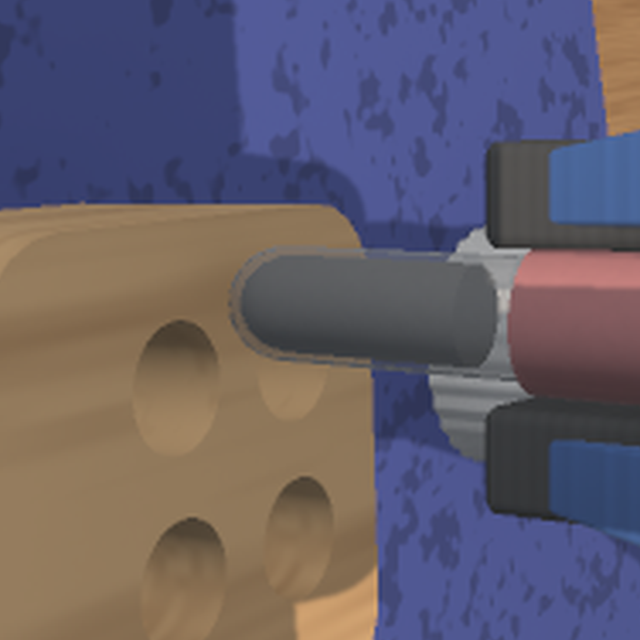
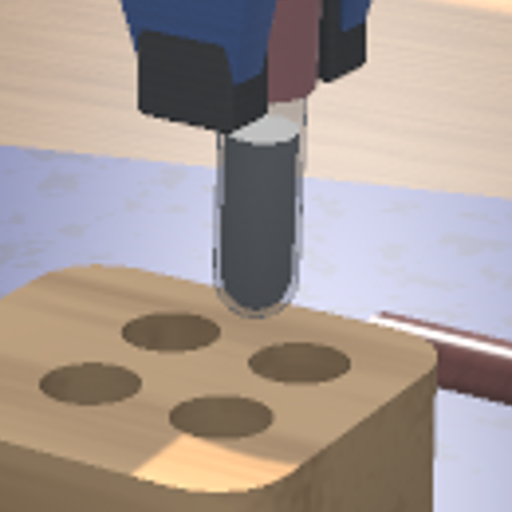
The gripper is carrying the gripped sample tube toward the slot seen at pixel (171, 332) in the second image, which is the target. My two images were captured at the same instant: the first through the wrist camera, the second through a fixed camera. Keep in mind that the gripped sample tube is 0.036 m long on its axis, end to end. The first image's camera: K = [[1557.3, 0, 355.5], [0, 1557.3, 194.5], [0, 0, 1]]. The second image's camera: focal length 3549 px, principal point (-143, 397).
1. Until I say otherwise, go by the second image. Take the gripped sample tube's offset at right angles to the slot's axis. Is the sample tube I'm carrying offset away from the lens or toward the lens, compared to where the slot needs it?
It's offset away from the lens.
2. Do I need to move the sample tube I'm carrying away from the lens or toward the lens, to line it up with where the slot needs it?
I need to move it toward the lens.
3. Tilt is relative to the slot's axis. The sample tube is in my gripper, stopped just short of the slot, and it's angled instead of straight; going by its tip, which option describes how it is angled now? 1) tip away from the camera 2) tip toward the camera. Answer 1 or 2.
1
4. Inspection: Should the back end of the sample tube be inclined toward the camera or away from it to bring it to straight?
The back end should be inclined 2.5° away from the camera.
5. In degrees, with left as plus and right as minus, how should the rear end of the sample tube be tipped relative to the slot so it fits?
+1.5°
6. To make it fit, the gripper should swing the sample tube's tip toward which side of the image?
Right
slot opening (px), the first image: (178, 388)
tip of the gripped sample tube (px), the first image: (239, 300)
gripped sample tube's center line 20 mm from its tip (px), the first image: (474, 315)
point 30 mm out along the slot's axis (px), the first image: (544, 420)
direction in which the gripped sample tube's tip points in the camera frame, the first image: [-0.86, -0.02, 0.51]
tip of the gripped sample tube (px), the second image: (254, 313)
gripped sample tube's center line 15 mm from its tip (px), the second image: (259, 177)
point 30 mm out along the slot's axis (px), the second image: (170, 49)
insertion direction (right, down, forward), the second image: [0.04, 0.91, 0.41]
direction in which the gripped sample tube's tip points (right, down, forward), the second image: [0.02, 0.89, 0.45]
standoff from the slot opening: 1.2 mm
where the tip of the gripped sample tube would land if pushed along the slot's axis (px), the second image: (254, 324)
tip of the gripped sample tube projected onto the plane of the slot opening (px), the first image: (226, 299)
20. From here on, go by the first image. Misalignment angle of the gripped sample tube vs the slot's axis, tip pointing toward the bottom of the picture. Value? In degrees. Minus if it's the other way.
-0.9
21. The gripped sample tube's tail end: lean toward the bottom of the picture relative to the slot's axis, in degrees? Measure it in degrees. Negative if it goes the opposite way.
0.9
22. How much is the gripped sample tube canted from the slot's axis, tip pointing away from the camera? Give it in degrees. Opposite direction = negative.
-2.8
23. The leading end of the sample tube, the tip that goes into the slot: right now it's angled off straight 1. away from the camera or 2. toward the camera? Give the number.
2
